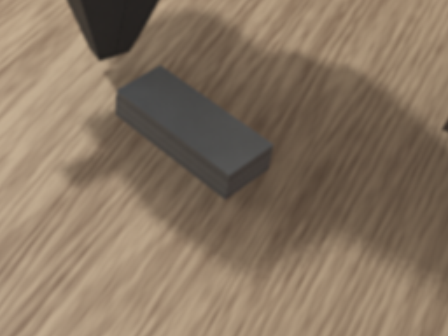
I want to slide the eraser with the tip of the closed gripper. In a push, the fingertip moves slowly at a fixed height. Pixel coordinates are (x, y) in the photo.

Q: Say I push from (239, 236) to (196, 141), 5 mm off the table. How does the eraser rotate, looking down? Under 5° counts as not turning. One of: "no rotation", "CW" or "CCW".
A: CCW
